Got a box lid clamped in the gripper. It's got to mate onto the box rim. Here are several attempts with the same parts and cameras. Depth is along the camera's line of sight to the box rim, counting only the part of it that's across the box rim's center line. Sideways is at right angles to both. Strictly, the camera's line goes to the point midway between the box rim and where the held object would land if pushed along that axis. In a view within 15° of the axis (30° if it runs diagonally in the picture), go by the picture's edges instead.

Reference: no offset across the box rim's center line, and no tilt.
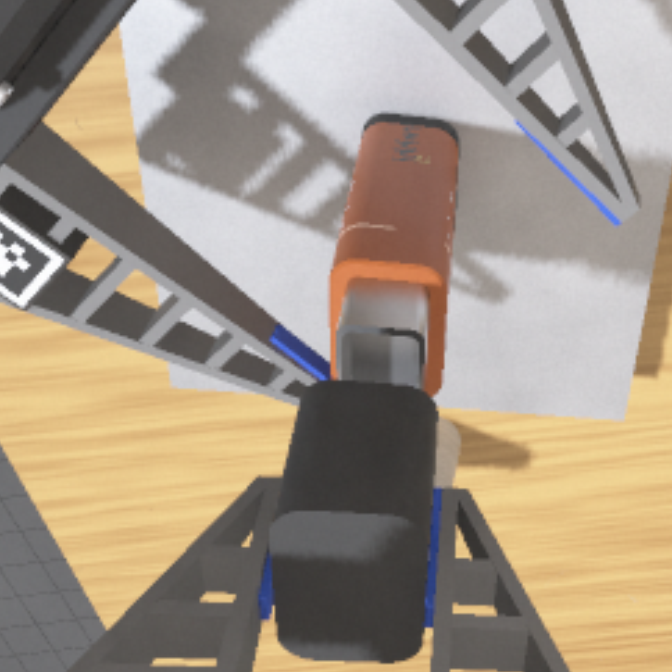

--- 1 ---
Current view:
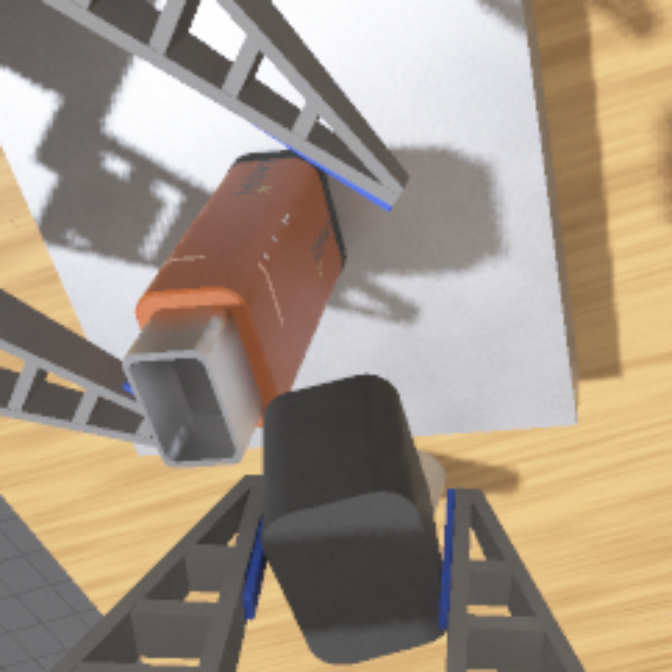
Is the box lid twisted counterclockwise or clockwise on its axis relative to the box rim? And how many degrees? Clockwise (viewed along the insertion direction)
counterclockwise, 3 deg

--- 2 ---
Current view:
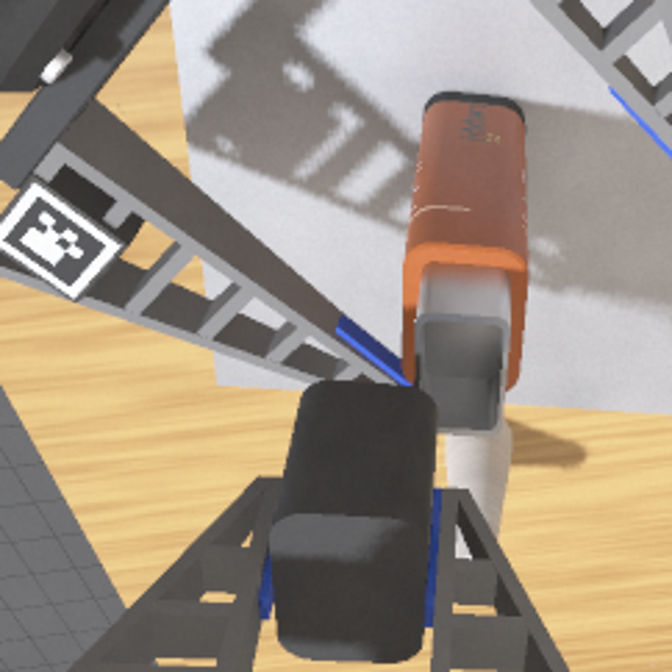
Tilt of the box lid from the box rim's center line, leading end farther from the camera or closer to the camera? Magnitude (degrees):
closer, 1 deg
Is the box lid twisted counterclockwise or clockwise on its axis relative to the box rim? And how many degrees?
clockwise, 1 deg

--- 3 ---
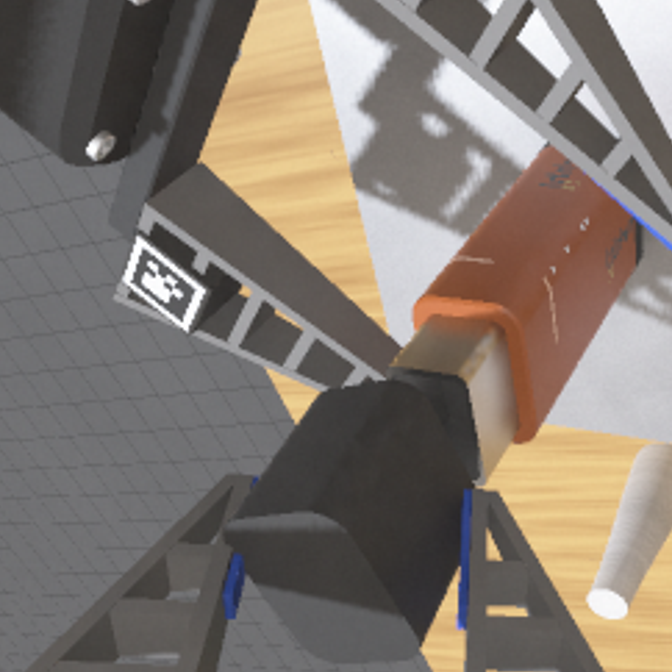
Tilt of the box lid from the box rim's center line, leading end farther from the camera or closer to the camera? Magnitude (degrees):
farther, 3 deg
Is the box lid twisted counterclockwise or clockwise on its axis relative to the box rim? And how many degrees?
counterclockwise, 16 deg

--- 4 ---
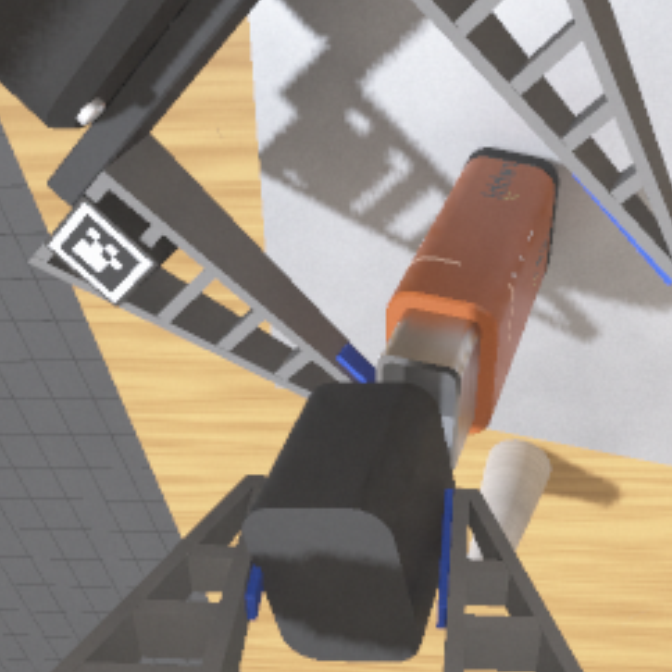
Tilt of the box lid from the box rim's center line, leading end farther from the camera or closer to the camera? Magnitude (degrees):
farther, 1 deg
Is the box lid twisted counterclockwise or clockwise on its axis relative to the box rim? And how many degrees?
counterclockwise, 12 deg

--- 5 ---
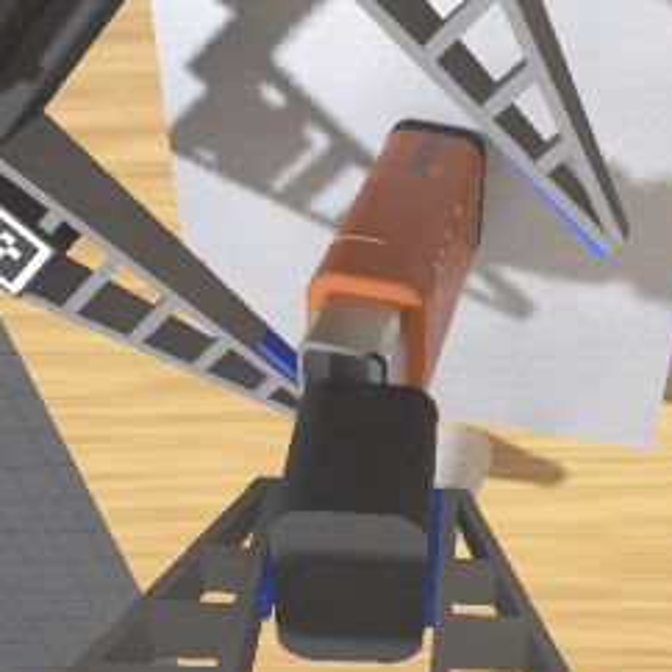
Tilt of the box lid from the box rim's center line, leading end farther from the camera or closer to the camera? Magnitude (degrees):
farther, 4 deg
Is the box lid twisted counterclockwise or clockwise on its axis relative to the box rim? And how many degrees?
0 deg

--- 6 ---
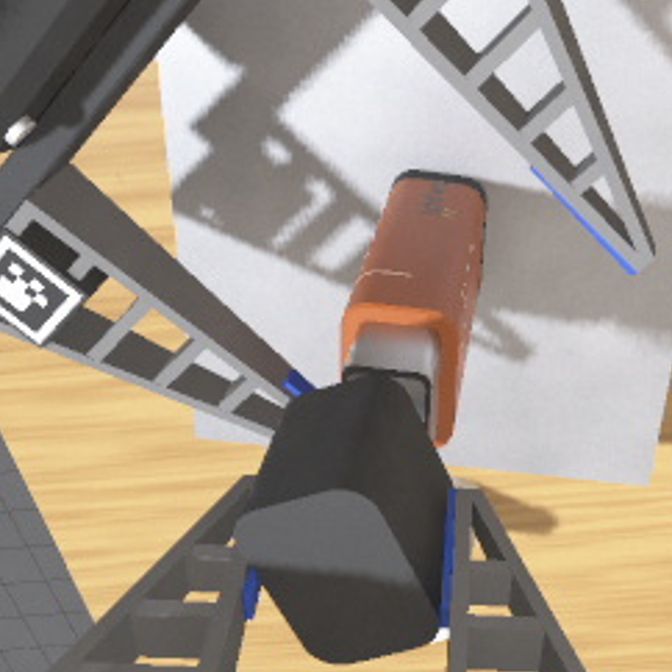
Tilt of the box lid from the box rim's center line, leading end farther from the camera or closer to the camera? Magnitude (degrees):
0 deg
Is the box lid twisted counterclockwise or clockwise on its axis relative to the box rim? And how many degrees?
counterclockwise, 25 deg

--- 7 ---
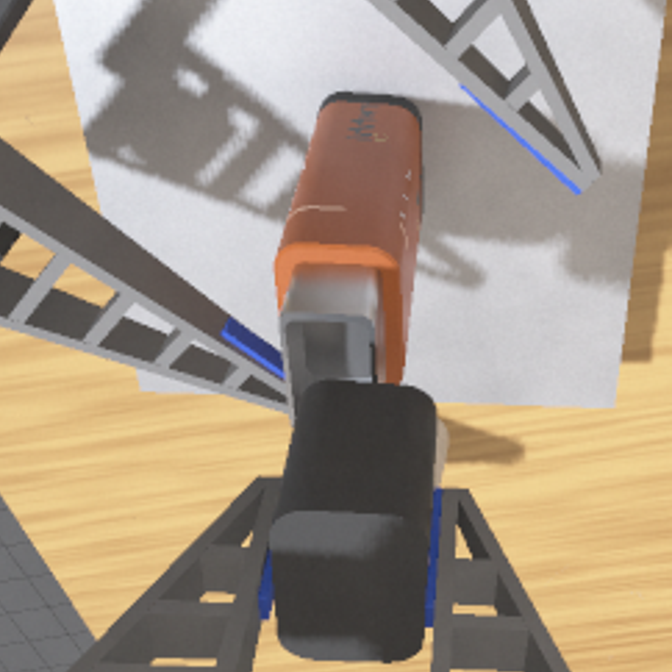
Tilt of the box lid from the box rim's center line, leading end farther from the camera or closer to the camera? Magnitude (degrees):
0 deg
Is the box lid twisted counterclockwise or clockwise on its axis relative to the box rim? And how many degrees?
clockwise, 3 deg
